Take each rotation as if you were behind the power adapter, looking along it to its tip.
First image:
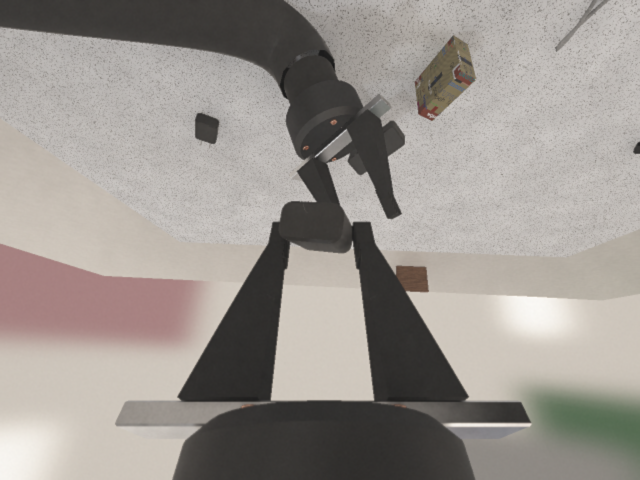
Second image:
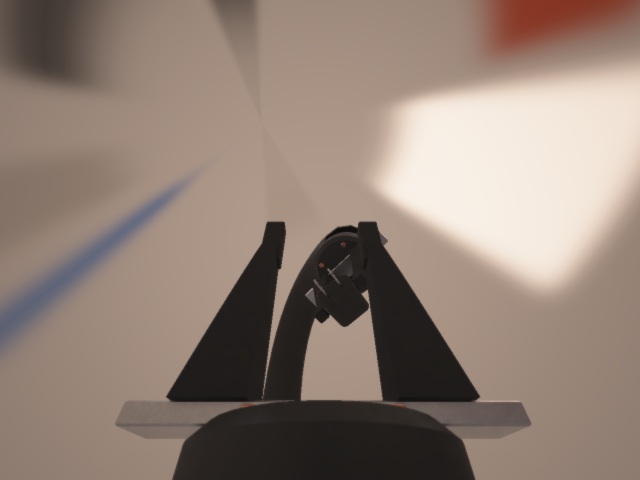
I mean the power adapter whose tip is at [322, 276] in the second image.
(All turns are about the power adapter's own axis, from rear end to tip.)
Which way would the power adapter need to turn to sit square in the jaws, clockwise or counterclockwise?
Counterclockwise

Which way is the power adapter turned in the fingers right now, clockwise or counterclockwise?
Clockwise
